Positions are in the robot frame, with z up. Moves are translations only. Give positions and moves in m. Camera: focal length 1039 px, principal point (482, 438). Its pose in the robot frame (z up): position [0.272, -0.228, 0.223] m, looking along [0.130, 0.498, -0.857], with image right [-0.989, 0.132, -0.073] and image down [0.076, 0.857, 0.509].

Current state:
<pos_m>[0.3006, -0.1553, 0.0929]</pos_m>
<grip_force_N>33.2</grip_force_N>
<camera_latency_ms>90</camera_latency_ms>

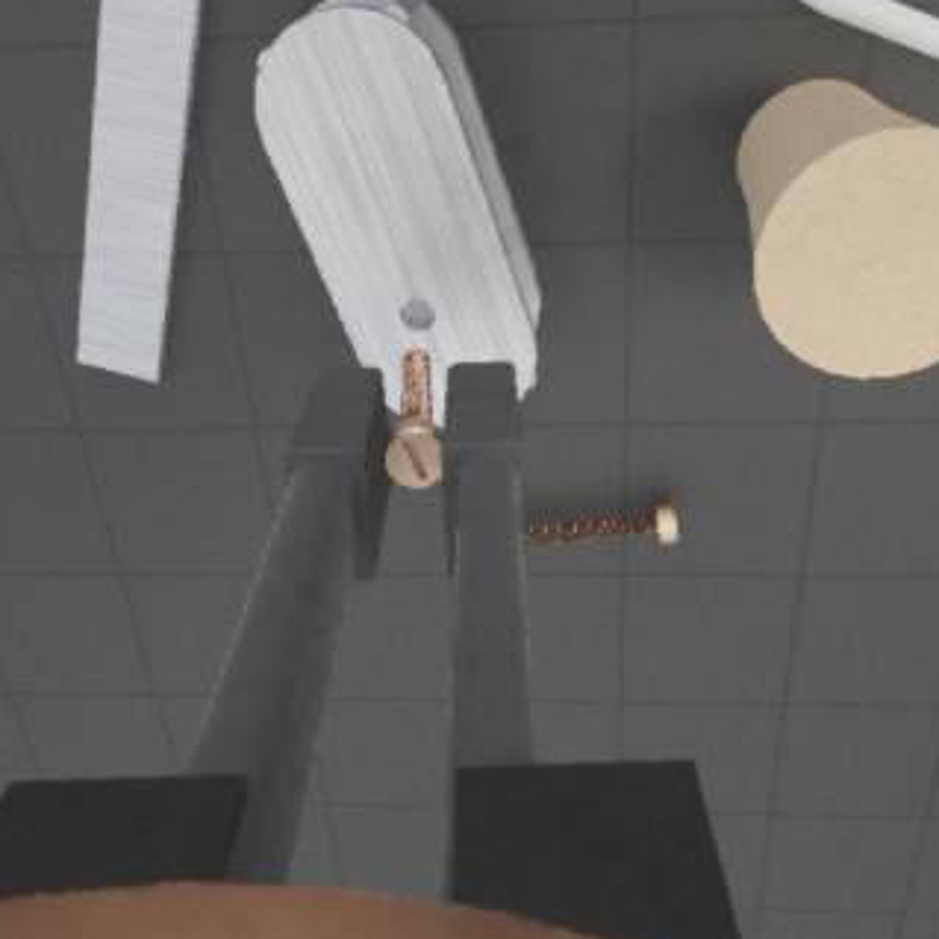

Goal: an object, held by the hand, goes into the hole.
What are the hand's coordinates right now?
[0.3006, -0.1553, 0.0929]
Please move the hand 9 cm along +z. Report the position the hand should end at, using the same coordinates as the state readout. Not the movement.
[0.3006, -0.1553, 0.1829]
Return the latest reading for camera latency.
90 ms
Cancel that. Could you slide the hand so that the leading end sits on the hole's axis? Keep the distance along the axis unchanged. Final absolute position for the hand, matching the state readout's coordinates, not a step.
[0.3015, -0.1584, 0.0929]
